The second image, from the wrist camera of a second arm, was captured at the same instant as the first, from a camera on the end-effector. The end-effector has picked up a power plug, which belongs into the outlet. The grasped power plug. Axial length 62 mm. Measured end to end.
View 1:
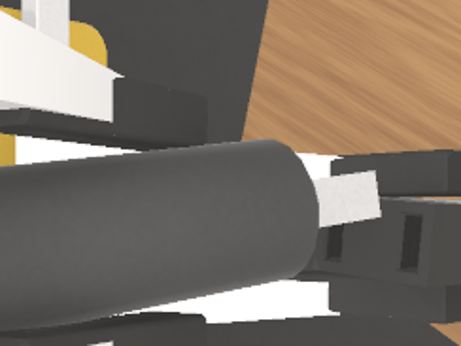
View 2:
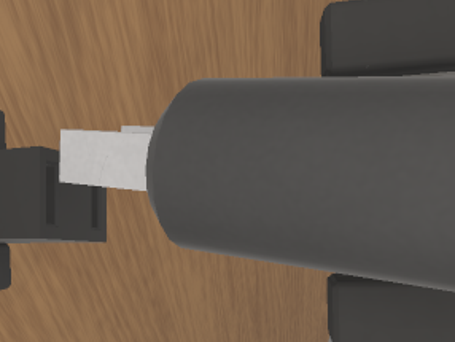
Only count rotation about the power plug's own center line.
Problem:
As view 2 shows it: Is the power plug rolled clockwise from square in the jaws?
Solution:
No
